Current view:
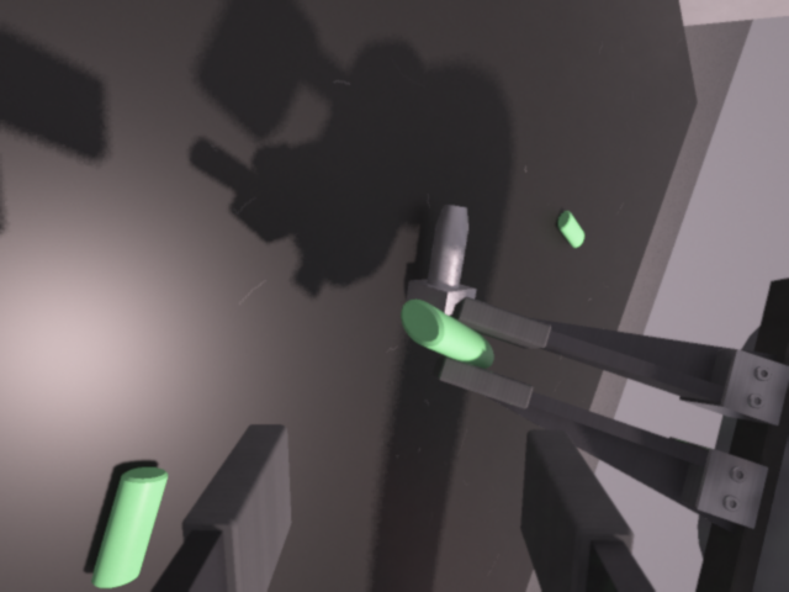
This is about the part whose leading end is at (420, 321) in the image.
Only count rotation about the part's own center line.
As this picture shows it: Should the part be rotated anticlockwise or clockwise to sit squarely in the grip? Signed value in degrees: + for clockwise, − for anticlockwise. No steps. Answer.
-27
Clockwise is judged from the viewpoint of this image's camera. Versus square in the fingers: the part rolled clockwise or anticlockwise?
Clockwise
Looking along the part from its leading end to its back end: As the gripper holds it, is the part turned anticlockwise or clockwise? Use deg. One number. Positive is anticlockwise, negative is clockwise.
-27
